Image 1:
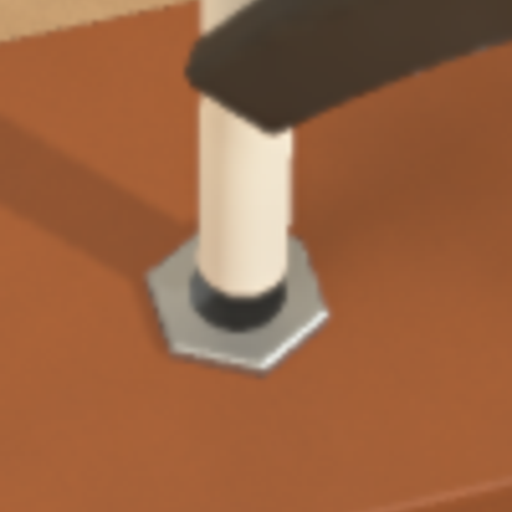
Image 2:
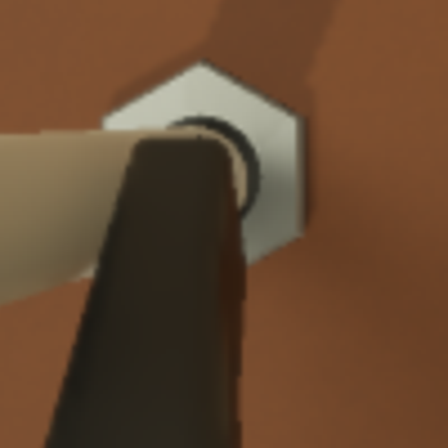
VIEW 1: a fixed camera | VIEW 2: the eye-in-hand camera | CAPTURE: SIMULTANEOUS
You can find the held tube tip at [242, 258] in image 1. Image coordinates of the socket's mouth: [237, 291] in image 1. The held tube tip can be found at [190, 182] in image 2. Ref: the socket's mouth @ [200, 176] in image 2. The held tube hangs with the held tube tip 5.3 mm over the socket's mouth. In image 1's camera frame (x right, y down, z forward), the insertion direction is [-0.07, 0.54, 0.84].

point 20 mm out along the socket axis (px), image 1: [241, 171]
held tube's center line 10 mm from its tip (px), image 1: [244, 198]
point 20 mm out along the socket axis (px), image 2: [144, 186]
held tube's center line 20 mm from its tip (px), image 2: [132, 193]
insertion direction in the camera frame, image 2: [0.00, 0.00, 1.00]
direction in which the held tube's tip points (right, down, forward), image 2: [0.00, 0.01, 1.00]
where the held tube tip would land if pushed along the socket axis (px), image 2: [204, 180]
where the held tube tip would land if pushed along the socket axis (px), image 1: [241, 290]
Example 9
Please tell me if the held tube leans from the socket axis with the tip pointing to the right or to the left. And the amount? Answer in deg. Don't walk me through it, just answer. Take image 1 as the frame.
0°
